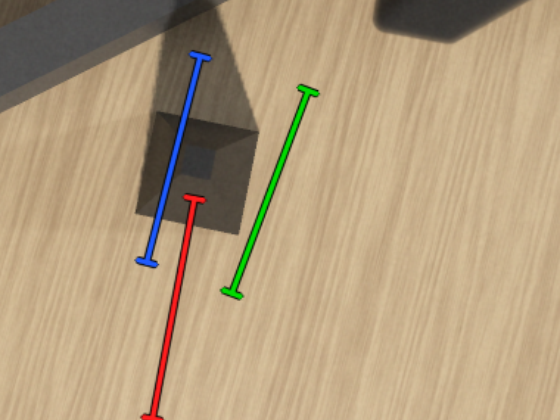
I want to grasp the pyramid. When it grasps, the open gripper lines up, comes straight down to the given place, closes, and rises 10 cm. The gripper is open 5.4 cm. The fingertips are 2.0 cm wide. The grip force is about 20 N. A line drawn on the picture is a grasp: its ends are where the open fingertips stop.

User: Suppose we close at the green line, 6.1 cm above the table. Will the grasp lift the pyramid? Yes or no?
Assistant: No
